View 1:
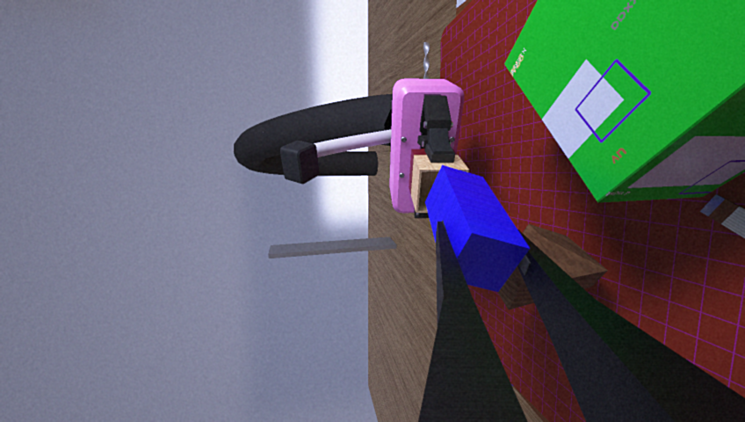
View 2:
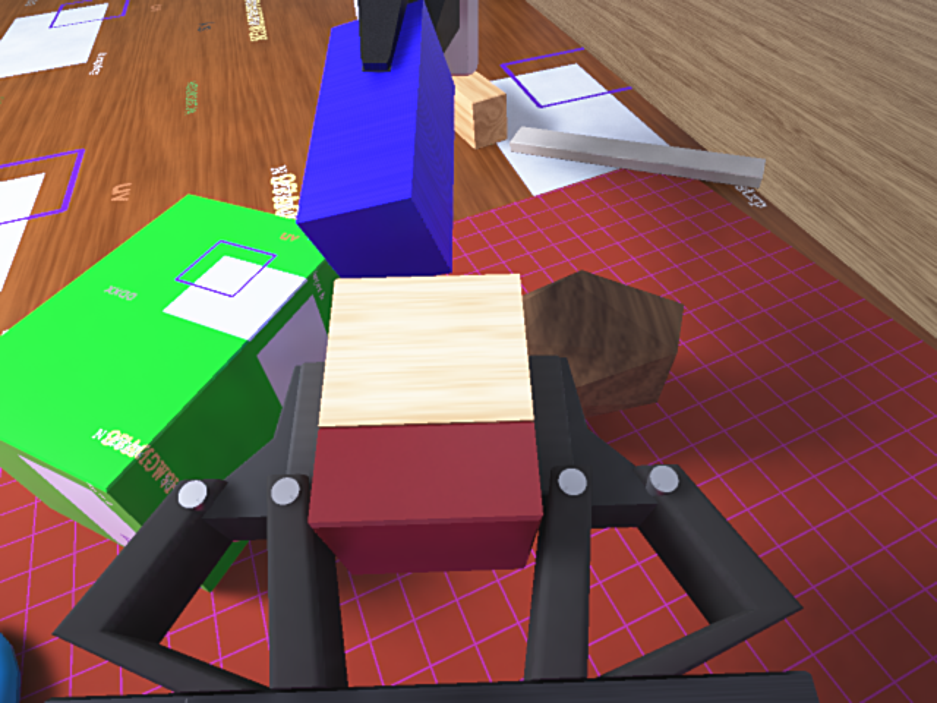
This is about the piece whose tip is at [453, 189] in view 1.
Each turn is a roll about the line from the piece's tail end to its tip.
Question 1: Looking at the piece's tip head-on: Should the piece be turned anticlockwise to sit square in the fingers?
No
